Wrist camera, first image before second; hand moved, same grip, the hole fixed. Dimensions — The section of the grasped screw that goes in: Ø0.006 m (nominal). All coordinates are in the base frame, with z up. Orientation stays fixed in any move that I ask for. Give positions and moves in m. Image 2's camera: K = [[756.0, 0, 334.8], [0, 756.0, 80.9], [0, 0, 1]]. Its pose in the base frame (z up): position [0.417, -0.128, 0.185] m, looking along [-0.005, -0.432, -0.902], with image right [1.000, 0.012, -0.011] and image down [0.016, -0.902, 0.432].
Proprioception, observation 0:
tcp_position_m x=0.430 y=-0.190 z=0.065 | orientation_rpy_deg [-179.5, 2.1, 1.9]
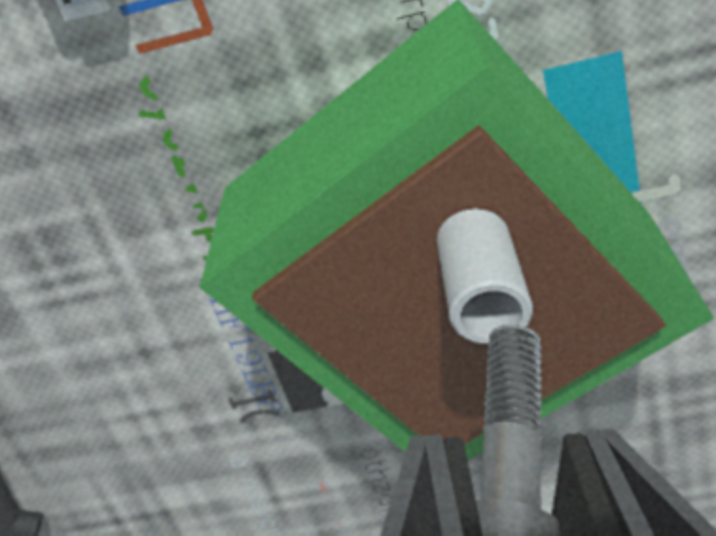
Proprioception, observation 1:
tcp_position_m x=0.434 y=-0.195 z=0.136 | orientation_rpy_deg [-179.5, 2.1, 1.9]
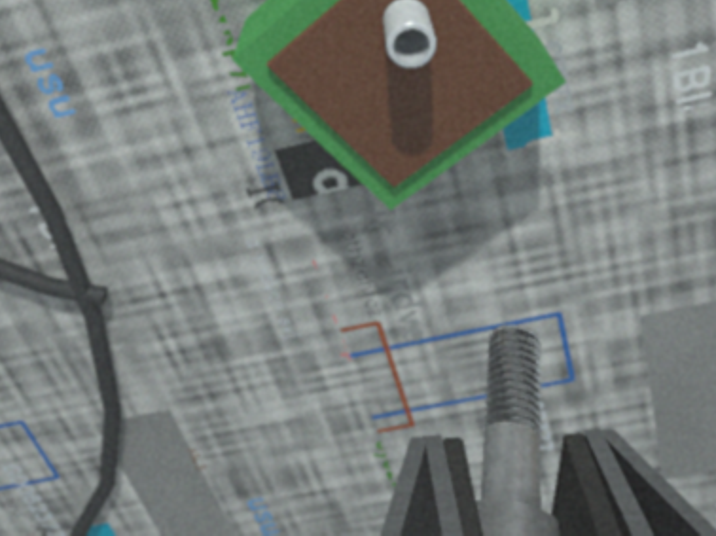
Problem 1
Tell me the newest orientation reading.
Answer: [-179.5, 2.1, 1.9]
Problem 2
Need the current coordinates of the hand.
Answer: x=0.434 y=-0.195 z=0.136
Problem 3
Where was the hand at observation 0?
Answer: x=0.430 y=-0.190 z=0.065
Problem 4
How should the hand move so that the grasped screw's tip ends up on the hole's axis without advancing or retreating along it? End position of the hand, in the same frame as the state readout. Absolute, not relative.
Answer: x=0.428 y=-0.190 z=0.136
